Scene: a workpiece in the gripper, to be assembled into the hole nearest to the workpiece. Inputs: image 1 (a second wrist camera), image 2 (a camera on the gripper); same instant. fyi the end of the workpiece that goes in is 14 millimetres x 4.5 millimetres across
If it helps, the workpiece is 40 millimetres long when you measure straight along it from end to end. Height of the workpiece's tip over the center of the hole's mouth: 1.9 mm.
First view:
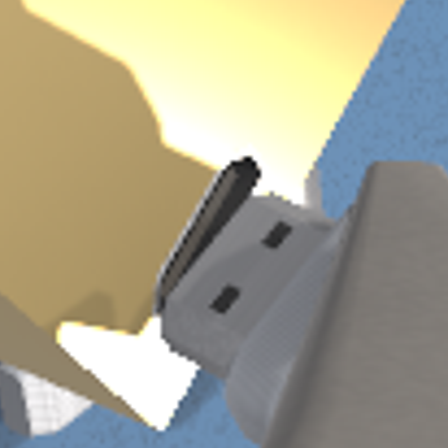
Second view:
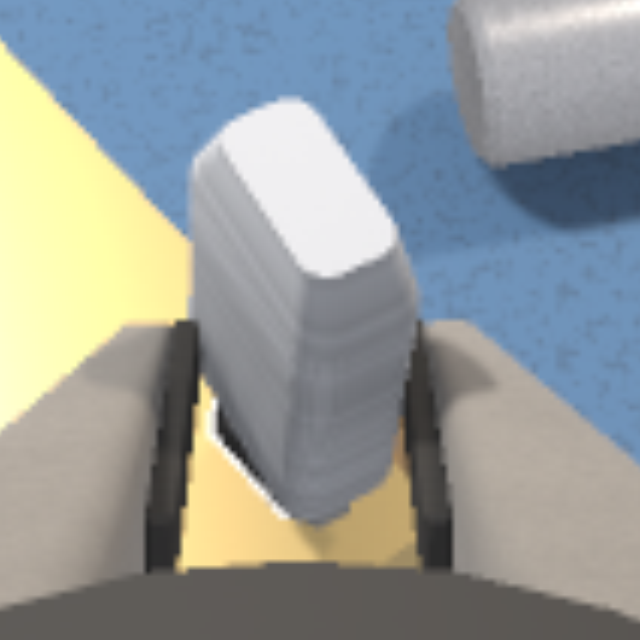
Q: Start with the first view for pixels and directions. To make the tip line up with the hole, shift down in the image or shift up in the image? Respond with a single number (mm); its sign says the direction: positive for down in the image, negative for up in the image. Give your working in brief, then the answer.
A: Tip at x=215, y=262, hole at x=206, y=235
Gap along the axis ≈ 1.9 mm
Pushed straight in, it lands at x=195, y=255
Its miss has a component of 22.2 px down in the image
Scale that way ≈ 13.49 px/mm
Offset = 22.2 / 13.49 = 1.6 mm
Answer: -1.6
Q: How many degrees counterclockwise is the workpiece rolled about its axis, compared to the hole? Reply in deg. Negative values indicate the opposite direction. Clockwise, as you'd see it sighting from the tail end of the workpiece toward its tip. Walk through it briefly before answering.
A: Across its tip, its midline runs from x=157, y=334 to x=271, y=193
Matched to the hole, that would run from x=162, y=340 to x=267, y=186
So it's rolled about 8° clockwise
Answer: -8
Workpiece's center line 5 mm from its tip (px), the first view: x=267, y=288
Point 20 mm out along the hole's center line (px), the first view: x=437, y=317
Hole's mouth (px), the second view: x=270, y=457
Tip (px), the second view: x=282, y=459
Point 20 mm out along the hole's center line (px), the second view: x=259, y=324
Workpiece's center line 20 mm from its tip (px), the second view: x=293, y=335
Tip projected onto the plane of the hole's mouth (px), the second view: x=283, y=470
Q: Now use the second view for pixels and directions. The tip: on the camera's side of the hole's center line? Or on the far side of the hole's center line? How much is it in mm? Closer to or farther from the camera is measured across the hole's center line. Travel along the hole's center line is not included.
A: 1.4 mm to the camera's side
